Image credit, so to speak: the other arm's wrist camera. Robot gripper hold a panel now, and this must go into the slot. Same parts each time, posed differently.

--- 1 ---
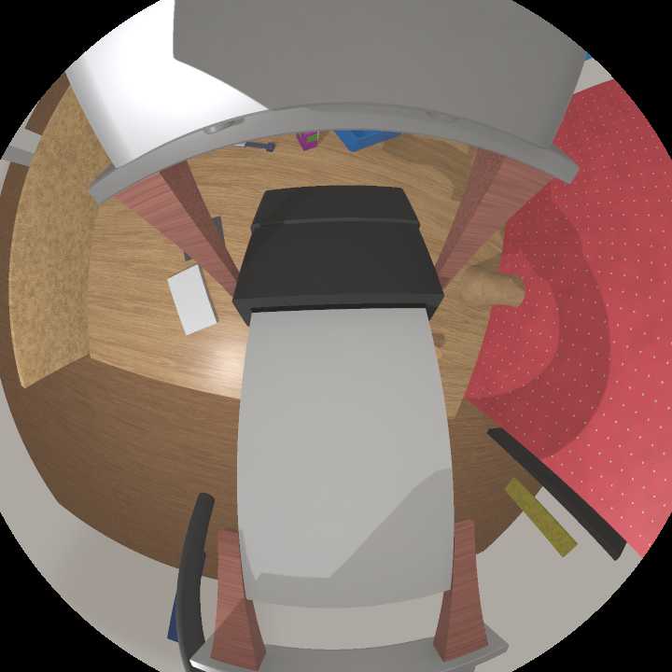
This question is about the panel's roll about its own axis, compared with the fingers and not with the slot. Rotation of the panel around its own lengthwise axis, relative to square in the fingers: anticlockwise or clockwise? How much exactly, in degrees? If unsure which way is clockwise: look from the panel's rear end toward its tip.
0.0°

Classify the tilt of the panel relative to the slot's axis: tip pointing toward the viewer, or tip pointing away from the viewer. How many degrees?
0.0°

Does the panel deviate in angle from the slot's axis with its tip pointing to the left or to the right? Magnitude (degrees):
0.0°

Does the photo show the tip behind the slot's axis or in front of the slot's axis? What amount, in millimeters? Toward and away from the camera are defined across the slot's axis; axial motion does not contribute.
0.0 mm

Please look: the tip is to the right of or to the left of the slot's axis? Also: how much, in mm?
0.0 mm
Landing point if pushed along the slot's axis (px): x=339, y=310

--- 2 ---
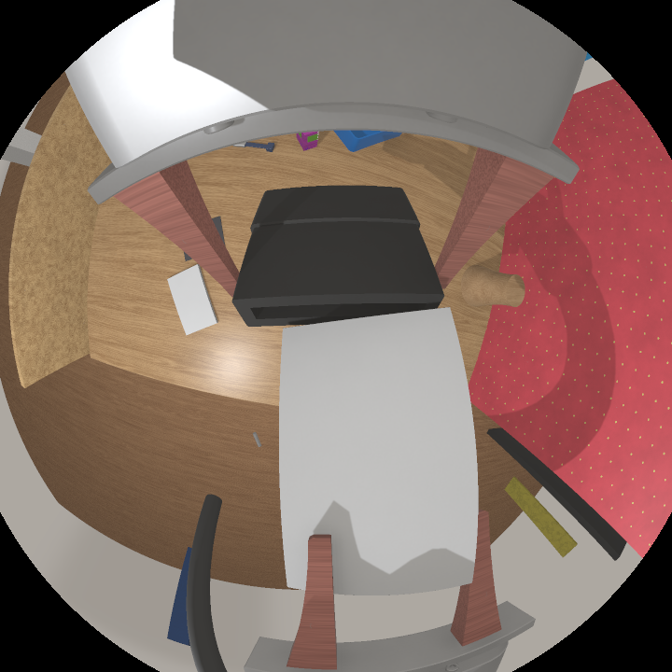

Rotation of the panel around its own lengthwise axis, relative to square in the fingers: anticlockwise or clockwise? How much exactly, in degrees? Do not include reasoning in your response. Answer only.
11.9° anticlockwise

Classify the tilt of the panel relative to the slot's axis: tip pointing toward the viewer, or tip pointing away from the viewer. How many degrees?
2.7° toward

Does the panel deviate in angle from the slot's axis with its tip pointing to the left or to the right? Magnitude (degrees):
0.0°

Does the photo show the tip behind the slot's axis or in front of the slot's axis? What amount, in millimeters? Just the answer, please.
3.9 mm behind

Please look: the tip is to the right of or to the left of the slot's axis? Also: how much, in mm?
9.2 mm right
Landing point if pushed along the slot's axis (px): x=365, y=314
